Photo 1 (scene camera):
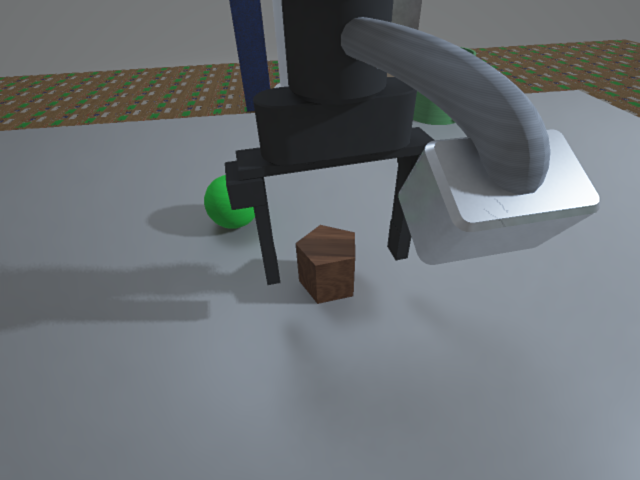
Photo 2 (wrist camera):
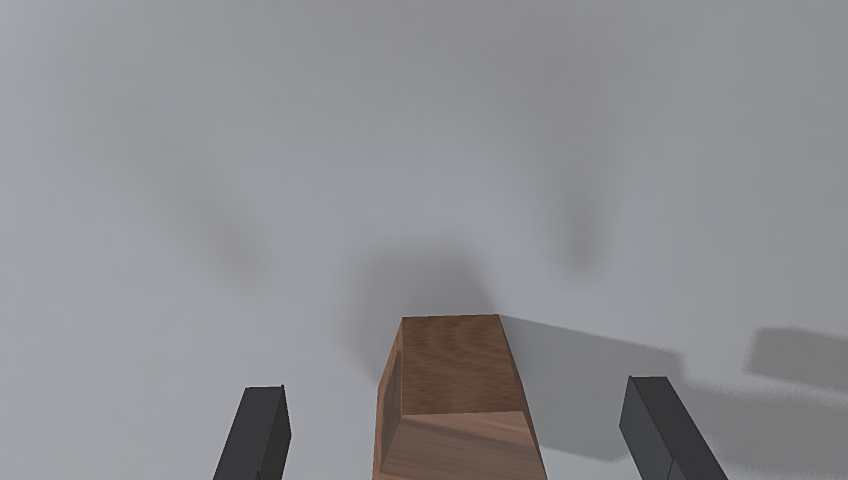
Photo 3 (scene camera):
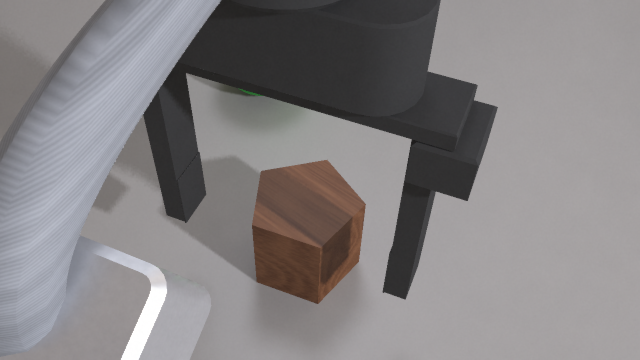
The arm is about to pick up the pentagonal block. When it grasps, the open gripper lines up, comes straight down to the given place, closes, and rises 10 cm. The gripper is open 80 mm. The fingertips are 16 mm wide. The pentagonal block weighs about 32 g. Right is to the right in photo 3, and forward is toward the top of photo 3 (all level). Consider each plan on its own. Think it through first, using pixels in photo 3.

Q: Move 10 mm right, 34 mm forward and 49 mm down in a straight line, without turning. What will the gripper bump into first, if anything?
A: Path of the gripper's tip: (289, 240) to (314, 245)
Height above the table: 36 mm to -13 mm
After 45 mm, a finger hits the table at (219, 228).
Answer: The table

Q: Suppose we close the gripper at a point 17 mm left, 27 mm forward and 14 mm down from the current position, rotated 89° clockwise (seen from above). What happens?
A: Open fingertips: (206, 283) and (286, 146)
Their height above the table: 22 mm
Way in: clear.
The fingers overlap it by 18 mm from their tips.
They meet a corner or a slope.
That's too steep for friction to hold.
Answer: It slips out as the fingers close.

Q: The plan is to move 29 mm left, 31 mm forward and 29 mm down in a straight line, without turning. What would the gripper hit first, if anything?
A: Path of the gripper's tip: (289, 240) to (226, 222)
Height above the table: 36 mm to 7 mm
After 29 mm, a finger hits the pentagonal block at (351, 216).
Answer: The pentagonal block
